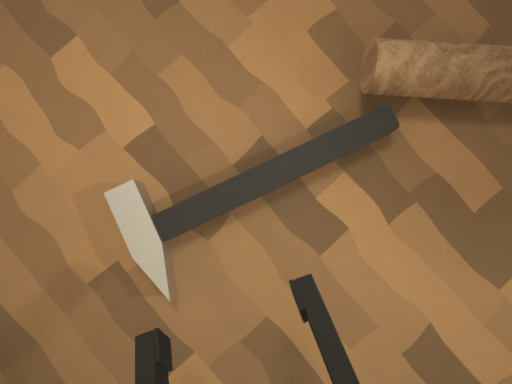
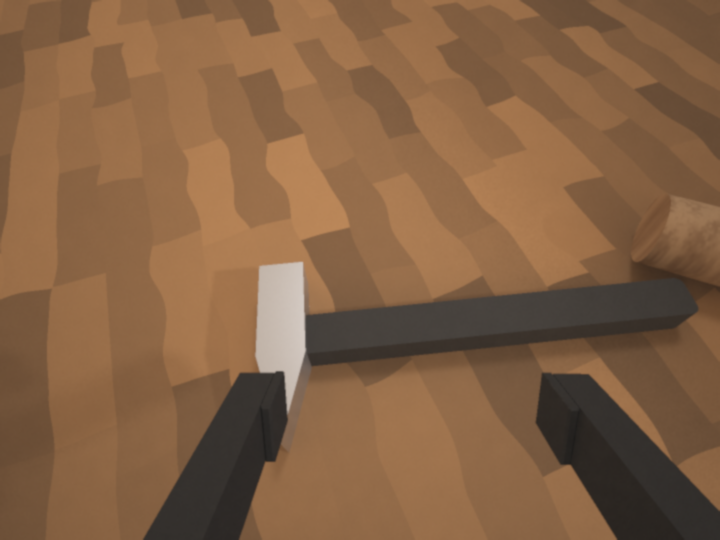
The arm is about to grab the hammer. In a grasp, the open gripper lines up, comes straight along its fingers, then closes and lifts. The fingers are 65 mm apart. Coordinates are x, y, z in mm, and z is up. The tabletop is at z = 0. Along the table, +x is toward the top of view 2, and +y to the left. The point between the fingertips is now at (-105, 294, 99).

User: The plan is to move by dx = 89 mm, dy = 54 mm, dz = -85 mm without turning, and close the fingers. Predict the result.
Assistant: It's held firmly, and lifts cleanly.
